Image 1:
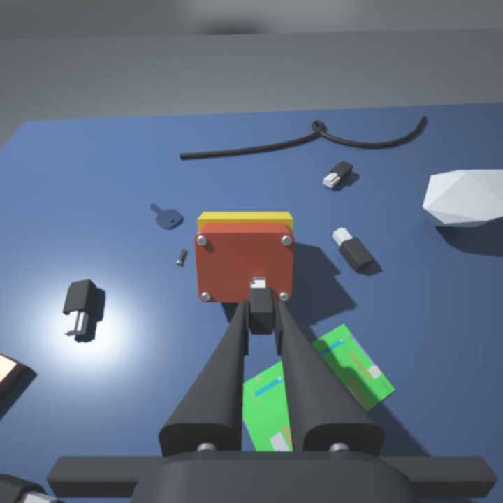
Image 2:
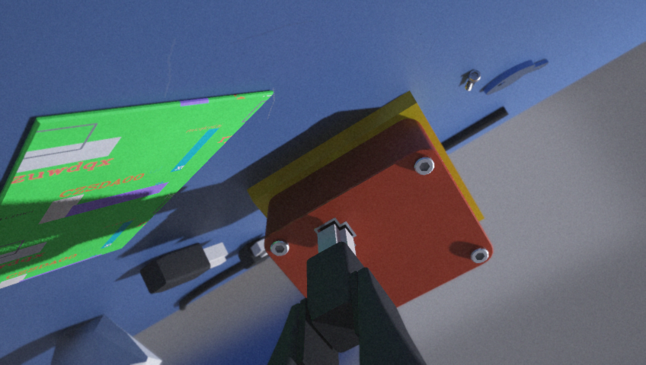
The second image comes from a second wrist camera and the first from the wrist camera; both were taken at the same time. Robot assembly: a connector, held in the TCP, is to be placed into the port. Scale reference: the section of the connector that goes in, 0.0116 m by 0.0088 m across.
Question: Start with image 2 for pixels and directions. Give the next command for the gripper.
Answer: It's lined up and straight, so guide it straight in.
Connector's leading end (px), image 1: [259, 287]
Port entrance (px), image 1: [259, 286]
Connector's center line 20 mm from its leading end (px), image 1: [260, 302]
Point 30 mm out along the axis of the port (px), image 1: [261, 310]
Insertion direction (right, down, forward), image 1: [0.00, -0.34, 0.94]
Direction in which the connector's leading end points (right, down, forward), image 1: [0.00, -0.34, 0.94]
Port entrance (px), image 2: [335, 237]
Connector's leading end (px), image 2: [335, 240]
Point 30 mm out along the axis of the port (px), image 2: [341, 295]
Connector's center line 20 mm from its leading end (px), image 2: [339, 277]
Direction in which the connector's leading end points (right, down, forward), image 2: [-0.04, -0.46, 0.89]
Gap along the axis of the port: 1.8 mm
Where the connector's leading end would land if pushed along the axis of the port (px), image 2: [334, 237]
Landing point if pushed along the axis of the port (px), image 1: [259, 286]
